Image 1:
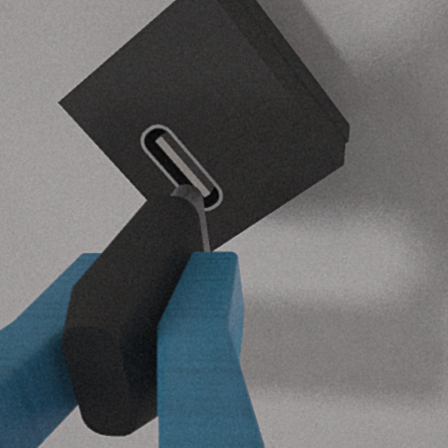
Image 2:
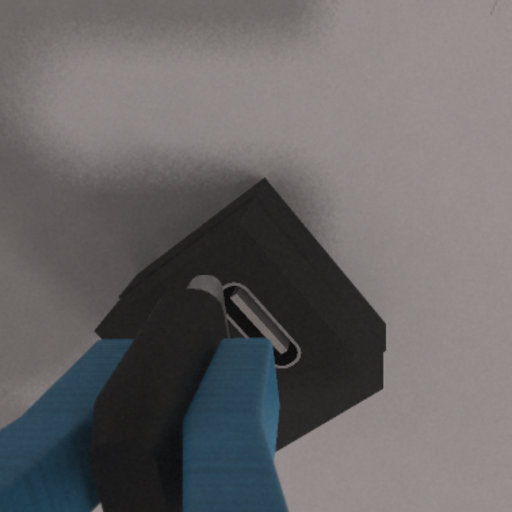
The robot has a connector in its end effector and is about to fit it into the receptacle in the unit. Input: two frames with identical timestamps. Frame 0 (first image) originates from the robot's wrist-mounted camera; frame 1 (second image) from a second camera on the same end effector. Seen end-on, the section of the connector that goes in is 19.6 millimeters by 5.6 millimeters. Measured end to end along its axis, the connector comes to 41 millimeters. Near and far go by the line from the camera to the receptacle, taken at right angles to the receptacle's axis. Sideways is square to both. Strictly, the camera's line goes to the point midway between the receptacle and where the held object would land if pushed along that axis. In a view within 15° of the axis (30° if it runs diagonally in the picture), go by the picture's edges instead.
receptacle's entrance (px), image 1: (182, 168)
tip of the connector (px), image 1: (193, 230)
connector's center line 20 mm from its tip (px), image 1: (157, 289)
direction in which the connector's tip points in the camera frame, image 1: [0.12, -0.39, 0.91]
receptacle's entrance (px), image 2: (258, 326)
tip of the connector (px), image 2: (212, 325)
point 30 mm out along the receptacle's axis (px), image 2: (223, 424)
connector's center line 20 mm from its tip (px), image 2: (181, 394)
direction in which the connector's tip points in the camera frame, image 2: [0.04, -0.41, 0.91]
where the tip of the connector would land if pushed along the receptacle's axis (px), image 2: (228, 292)
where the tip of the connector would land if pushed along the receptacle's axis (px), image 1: (209, 202)
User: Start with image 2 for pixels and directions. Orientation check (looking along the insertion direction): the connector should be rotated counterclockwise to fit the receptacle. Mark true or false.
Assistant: True
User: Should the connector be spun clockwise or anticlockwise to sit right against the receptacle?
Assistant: anticlockwise
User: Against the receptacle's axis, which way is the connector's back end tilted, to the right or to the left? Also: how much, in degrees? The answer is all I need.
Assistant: 1 degree right
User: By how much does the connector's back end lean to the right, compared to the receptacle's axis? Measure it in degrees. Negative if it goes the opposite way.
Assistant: 1
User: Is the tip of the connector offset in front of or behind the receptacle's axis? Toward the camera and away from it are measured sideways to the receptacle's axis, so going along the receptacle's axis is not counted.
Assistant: in front
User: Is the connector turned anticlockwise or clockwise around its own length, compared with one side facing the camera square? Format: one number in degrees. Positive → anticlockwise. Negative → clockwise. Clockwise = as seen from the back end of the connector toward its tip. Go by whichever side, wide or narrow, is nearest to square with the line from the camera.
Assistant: 29
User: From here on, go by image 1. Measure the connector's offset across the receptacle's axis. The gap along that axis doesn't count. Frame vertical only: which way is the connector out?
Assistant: Toward the bottom
